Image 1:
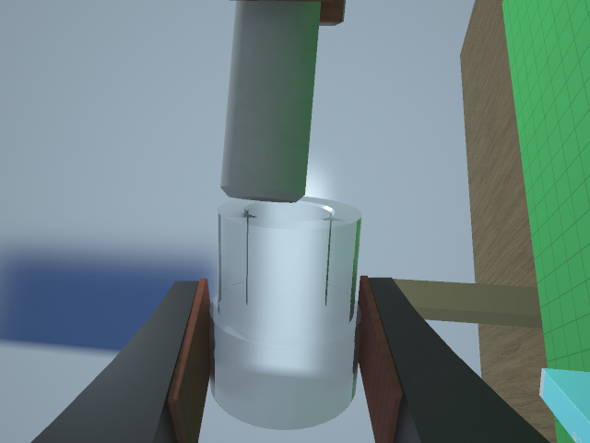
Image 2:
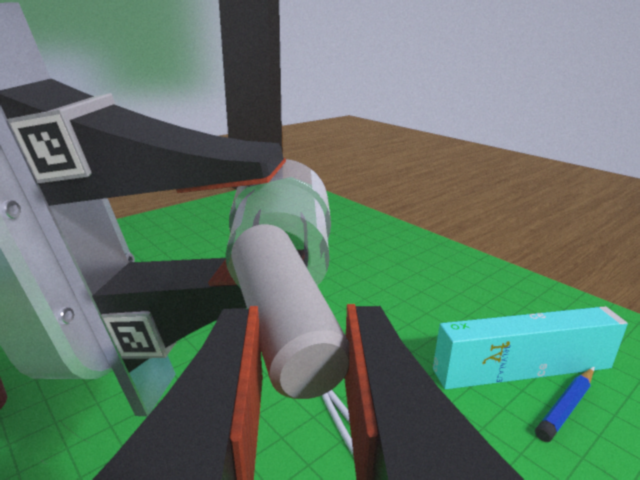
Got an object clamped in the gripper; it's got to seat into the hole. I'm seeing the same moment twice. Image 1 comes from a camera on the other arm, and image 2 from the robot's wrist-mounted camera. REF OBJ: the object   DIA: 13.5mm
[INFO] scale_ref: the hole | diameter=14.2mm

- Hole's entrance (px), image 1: (289, 209)
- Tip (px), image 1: (262, 199)
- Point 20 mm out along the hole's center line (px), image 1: (294, 84)
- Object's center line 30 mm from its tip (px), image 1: (277, 12)
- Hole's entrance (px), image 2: (277, 259)
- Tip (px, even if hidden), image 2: (261, 249)
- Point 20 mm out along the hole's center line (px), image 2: (274, 311)
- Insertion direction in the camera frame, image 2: [-0.05, -0.47, 0.88]
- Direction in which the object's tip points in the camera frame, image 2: [-0.31, -0.45, 0.84]
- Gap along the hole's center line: 2 mm
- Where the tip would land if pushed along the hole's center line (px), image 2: (261, 244)
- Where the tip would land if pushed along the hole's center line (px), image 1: (262, 212)
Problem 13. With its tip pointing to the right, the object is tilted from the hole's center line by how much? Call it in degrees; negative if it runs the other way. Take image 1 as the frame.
-3.1
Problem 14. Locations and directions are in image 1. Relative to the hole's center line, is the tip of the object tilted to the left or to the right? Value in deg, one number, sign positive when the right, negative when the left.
-3.1
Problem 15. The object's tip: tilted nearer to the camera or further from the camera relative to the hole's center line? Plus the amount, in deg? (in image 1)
Nearer, 15.3°
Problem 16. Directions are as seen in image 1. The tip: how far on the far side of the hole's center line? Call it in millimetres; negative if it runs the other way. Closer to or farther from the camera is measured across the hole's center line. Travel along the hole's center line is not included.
-3
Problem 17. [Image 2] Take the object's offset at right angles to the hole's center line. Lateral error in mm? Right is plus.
-4 mm
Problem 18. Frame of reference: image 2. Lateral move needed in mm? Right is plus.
4 mm
